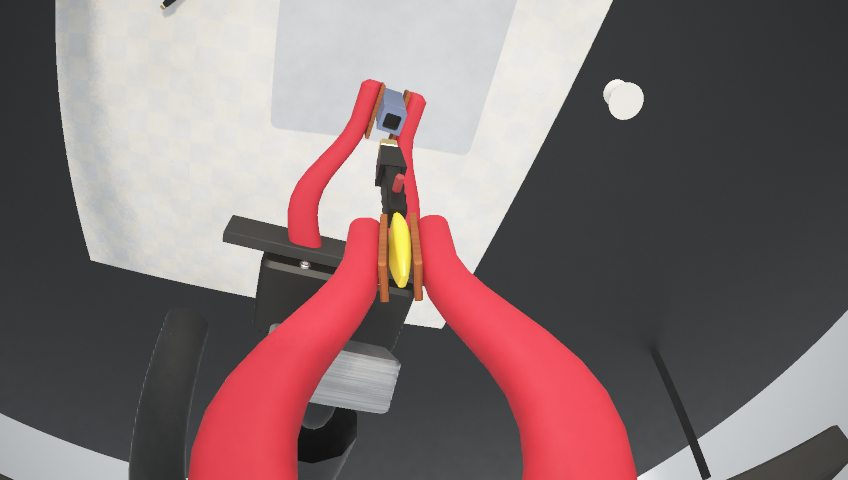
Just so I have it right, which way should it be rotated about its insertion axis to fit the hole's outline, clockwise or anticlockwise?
Clockwise
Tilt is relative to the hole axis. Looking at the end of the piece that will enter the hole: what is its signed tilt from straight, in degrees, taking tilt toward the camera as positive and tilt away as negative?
13°
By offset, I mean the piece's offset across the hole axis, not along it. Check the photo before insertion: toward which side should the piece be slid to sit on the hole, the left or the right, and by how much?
The right, 2.4 mm
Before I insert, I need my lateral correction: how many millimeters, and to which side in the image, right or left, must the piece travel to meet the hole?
2.4 mm, right
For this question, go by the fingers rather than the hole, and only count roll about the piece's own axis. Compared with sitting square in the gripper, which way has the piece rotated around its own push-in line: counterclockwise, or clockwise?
It has rotated clockwise, by 14 degrees.
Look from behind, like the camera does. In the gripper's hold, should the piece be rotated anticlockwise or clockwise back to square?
It should be rotated anticlockwise by 14 degrees.
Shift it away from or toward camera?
Away
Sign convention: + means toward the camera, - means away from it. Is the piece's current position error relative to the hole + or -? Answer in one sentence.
The error is +.
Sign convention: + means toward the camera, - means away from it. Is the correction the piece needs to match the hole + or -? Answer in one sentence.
The correction is -.
